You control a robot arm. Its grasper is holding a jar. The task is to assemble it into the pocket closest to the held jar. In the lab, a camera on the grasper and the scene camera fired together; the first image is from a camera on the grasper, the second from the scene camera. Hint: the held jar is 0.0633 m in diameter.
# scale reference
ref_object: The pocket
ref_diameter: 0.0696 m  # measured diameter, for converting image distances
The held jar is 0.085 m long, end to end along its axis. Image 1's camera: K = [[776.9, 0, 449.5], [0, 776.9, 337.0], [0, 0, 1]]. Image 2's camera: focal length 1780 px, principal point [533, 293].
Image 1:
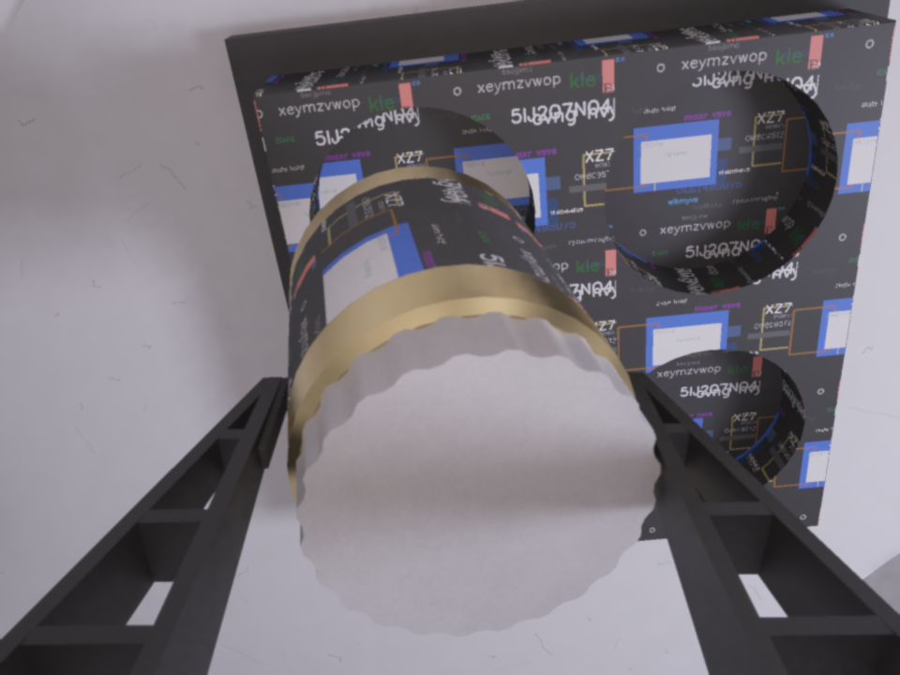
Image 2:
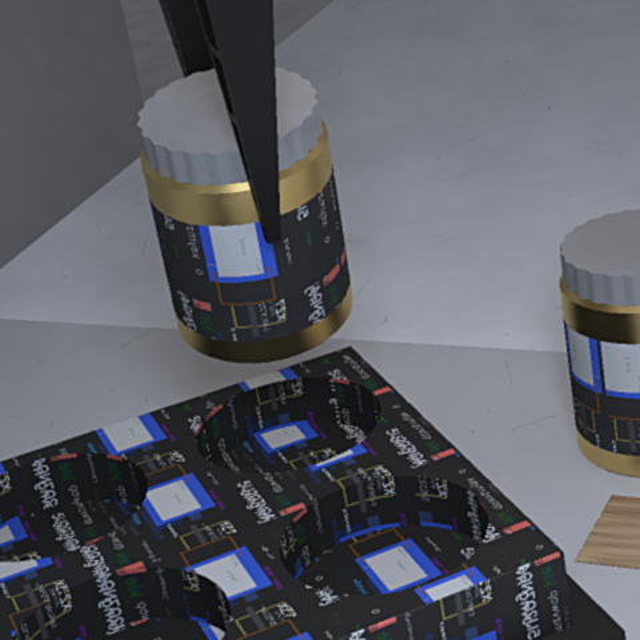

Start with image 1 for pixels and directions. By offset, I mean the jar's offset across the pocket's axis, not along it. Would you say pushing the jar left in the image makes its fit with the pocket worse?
Yes
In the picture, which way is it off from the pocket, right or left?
left
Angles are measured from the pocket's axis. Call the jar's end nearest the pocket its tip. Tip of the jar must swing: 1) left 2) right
2
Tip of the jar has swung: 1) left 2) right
1
